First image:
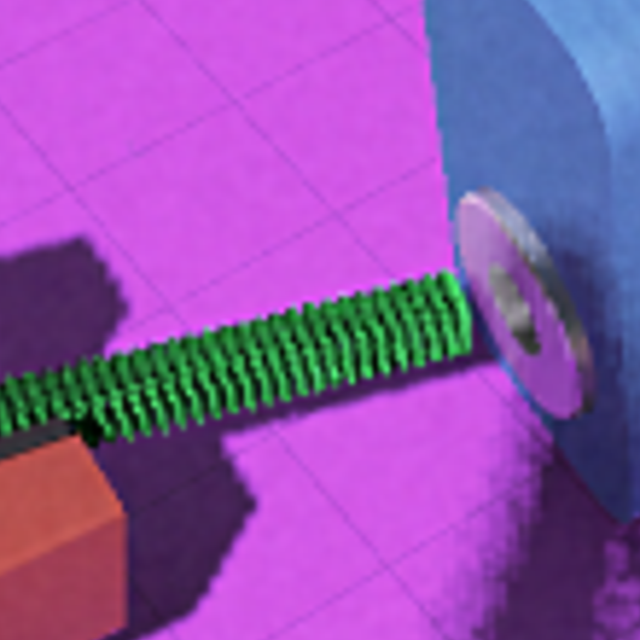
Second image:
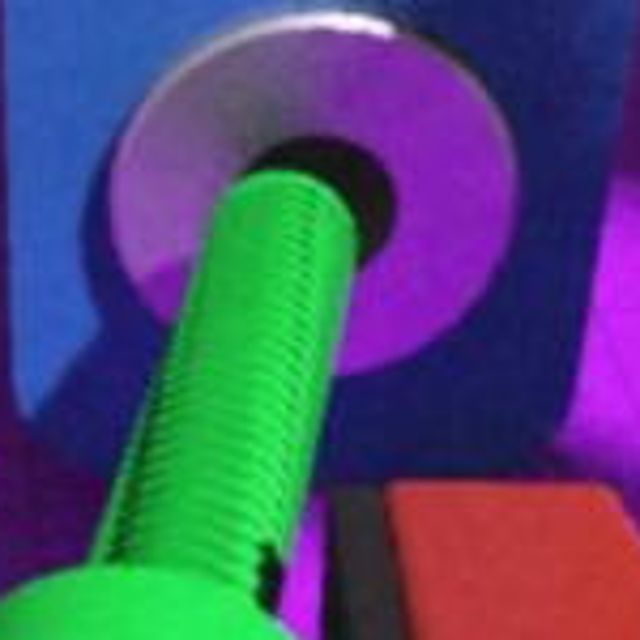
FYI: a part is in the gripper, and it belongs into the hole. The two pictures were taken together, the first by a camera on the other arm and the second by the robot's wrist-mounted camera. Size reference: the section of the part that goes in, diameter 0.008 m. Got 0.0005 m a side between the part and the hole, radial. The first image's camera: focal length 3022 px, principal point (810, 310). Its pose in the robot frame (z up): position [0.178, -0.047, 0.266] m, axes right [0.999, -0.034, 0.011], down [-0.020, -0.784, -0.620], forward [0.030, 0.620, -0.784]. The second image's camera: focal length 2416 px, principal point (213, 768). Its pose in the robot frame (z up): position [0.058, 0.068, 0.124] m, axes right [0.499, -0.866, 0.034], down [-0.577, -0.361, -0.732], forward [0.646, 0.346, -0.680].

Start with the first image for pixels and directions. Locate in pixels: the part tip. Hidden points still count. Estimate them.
(458, 311)
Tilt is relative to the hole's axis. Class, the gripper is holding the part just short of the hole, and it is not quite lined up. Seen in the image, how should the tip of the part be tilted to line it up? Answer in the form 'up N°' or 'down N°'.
up 11°
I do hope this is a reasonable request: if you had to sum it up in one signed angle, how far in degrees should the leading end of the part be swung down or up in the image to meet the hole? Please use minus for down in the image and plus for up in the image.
+11°
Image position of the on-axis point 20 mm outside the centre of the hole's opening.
(309, 408)
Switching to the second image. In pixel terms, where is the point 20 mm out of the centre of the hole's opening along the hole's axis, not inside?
(334, 428)
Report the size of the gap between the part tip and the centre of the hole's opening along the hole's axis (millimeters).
4.4 mm
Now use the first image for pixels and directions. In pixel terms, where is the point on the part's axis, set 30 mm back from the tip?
(119, 395)
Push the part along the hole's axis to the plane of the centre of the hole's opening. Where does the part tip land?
(502, 290)
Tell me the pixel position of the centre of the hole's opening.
(514, 310)
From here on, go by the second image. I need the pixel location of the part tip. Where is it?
(282, 240)
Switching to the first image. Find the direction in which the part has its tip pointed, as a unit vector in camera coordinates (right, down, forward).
[0.91, -0.24, 0.35]
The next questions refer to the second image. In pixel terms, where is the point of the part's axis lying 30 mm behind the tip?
(199, 534)
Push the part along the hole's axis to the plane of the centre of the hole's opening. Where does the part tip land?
(279, 197)
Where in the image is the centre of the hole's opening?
(314, 211)
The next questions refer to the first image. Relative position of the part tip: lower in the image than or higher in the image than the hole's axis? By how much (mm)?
Higher, 2.0 mm
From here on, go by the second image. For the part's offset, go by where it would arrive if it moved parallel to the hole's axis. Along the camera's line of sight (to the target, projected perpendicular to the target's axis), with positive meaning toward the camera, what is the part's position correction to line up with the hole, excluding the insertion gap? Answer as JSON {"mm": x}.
{"mm": -1.0}
